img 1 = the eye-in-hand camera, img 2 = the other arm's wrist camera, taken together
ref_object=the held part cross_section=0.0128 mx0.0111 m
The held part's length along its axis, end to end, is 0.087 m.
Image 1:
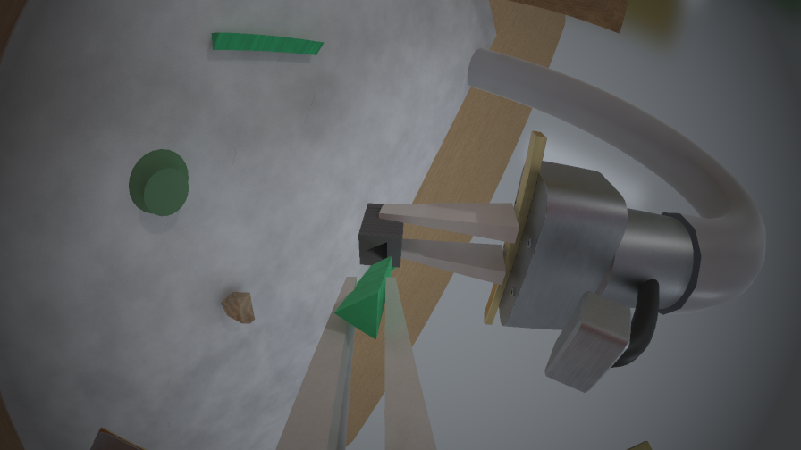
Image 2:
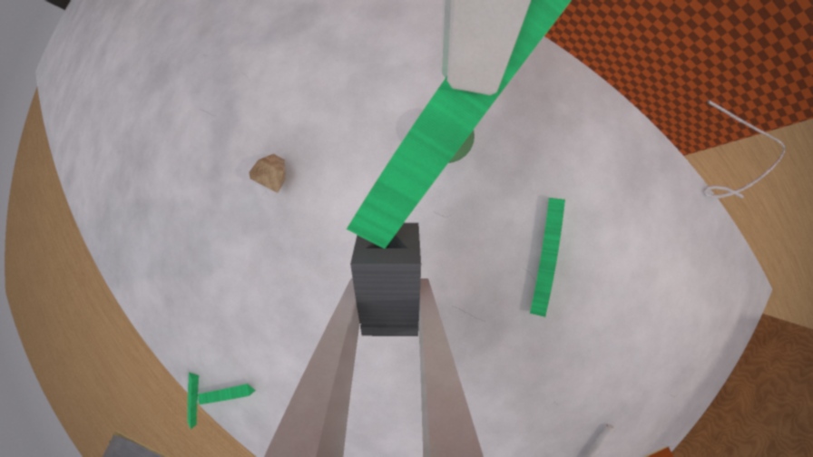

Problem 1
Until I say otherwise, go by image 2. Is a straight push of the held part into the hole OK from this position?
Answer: Not yet. Tilt the held part's back end 32 degrees left and 5 degrees to the far side, pivoting on its tip. Shift the held part 6.1 mm right and 2.3 mm to the far side. Then slide it straight in.
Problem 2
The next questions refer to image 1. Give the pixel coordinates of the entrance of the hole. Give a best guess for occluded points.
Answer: (379, 251)
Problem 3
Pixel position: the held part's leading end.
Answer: (384, 266)
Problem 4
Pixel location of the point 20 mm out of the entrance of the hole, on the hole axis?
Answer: (375, 276)
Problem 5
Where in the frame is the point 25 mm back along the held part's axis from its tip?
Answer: (380, 274)
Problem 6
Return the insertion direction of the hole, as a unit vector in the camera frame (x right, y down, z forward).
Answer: [0.05, -0.54, 0.84]
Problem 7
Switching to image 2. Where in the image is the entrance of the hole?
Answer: (387, 241)
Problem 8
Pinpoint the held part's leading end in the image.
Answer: (366, 231)
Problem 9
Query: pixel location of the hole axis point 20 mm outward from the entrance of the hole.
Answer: (385, 183)
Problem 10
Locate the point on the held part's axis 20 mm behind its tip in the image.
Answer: (402, 179)
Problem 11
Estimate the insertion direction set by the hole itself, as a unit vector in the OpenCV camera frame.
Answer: [0.00, 0.84, 0.54]
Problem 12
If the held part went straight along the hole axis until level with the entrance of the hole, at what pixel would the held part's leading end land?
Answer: (368, 246)
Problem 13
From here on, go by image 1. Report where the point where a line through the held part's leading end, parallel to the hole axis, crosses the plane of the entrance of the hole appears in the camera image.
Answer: (385, 260)
